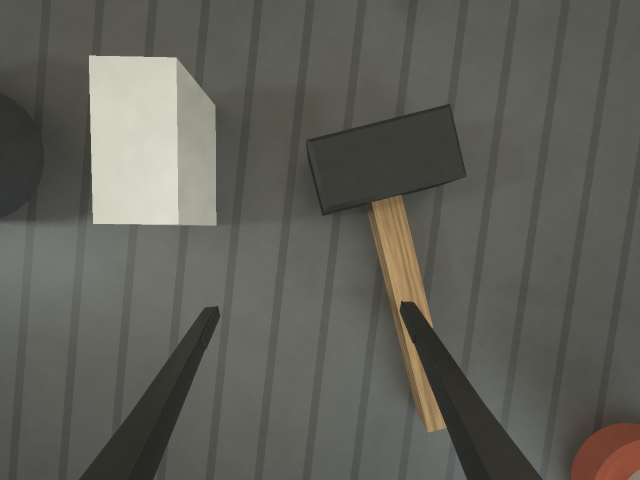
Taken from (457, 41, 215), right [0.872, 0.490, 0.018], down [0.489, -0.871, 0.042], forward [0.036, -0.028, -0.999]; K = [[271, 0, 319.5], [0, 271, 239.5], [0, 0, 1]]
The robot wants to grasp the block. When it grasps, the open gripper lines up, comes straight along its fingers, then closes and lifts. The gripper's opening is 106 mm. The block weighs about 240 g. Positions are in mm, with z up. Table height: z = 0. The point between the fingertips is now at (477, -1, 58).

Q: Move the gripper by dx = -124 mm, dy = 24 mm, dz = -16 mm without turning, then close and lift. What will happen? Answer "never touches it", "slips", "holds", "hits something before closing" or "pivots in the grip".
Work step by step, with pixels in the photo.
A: Open fingertips: (70, 174) and (241, 171)
Their height above the table: 43 mm
Way in: clear.
The fingers overlap it by 20 mm from their tips.
Width at the pads: 47 mm
Once gripped, the pads press on it head-on.
Weight: about 240 g
Center of mass: (163, 155)
The pads can hold that.
Answer: holds

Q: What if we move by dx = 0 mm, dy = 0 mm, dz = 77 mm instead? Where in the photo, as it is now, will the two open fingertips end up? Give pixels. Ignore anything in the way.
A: (127, 389) and (479, 378)

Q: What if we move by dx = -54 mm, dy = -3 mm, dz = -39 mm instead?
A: (170, 262) and (317, 259)

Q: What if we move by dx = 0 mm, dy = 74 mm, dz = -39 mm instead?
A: (287, 205) and (434, 202)

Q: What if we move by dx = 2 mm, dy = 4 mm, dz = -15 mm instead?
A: (233, 298) and (398, 294)

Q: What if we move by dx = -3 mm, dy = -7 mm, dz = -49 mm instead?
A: (233, 297) and (372, 293)

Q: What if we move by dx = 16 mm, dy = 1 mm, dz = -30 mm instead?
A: (255, 308) and (406, 304)

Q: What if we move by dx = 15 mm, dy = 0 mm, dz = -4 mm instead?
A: (243, 320) and (418, 315)
